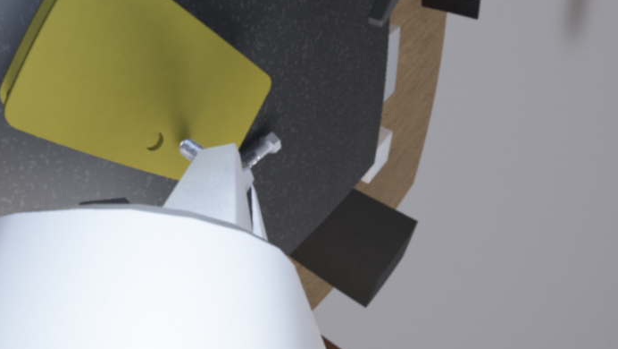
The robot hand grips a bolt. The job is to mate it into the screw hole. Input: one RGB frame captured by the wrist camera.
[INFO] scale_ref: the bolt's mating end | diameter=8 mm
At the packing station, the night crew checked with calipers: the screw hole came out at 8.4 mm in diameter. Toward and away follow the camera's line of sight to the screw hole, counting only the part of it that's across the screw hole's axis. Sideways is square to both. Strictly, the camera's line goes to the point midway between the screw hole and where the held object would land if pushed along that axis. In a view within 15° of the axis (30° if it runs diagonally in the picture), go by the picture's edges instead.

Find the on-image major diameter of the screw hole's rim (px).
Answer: 20
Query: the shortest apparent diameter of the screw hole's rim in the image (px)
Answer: 16
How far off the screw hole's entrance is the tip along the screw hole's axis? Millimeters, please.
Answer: 2 mm
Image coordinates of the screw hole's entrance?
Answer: [154, 141]
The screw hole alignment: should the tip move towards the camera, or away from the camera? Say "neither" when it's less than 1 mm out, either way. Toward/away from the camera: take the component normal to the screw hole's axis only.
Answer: towards
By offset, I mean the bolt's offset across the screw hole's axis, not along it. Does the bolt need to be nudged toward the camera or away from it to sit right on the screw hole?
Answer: Toward it
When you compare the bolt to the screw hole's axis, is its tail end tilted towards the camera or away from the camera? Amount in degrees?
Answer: 1° towards
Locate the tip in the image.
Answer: [186, 146]
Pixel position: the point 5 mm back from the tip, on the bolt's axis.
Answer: [193, 151]
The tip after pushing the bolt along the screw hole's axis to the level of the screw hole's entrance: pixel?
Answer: [183, 144]
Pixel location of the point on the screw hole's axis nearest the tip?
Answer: [157, 143]
